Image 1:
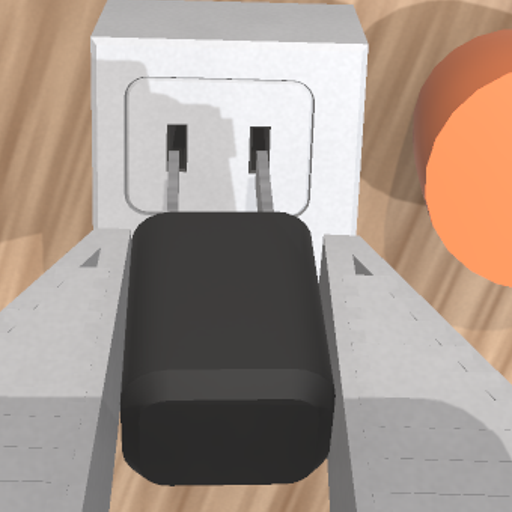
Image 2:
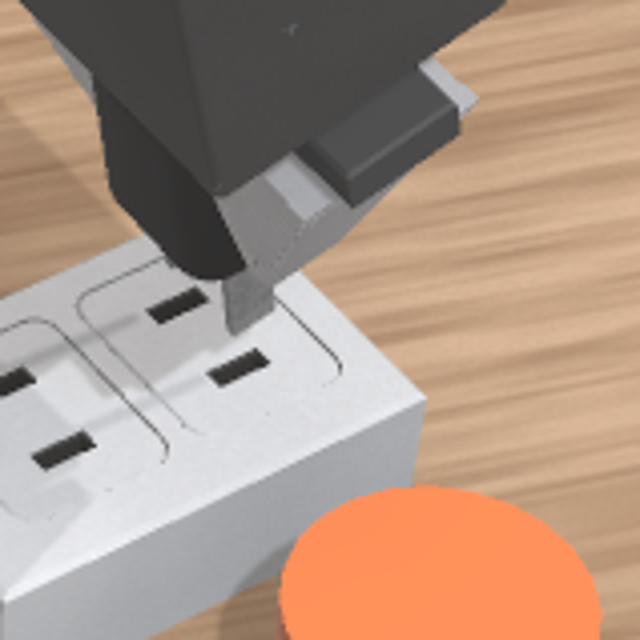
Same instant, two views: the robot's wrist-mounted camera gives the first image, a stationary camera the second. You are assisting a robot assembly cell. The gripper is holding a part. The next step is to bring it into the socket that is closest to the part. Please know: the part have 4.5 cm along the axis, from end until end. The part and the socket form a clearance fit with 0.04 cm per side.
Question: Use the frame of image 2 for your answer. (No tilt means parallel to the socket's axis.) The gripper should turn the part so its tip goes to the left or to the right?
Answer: So the tip goes to the left.
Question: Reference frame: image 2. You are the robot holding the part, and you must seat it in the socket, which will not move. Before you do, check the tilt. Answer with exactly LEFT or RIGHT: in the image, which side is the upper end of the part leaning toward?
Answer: LEFT
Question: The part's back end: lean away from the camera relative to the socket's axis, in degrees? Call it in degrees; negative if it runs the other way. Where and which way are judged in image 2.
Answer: -11.5
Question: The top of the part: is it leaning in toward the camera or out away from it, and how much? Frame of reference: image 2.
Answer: In toward the camera, 11.5 degrees
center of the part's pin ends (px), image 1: [217, 166]
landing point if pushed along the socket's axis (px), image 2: [214, 333]
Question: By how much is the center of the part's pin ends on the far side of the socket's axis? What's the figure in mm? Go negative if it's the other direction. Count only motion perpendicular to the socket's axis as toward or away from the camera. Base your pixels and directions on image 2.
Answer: 1
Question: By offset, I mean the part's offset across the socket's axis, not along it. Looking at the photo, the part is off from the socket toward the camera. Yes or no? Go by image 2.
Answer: No
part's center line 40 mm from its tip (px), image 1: [226, 405]
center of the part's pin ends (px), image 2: [220, 288]
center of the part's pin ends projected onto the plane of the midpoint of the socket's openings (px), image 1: [218, 143]
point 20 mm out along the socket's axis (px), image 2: [222, 218]
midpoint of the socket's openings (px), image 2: [207, 336]
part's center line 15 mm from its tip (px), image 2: [211, 216]
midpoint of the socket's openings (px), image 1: [218, 149]
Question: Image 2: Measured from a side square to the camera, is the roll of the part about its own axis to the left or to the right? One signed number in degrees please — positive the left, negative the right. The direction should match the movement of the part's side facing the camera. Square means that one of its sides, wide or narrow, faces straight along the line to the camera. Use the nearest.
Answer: -30.3
